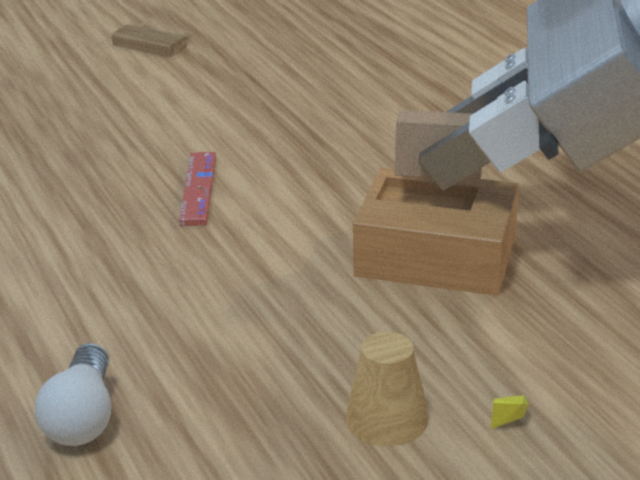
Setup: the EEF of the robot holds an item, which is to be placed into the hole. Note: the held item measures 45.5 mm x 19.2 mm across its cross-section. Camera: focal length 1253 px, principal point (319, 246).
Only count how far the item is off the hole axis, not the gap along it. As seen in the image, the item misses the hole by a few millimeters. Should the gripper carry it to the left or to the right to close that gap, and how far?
To the left, 5.5 mm

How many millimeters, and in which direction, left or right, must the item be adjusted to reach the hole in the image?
5.5 mm, left

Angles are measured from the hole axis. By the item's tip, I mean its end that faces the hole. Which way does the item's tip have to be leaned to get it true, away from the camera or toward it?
Away

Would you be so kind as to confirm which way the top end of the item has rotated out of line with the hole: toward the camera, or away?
Away

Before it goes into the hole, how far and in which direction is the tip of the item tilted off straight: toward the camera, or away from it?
9° toward the camera

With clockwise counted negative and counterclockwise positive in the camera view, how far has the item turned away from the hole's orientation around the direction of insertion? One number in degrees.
+8°
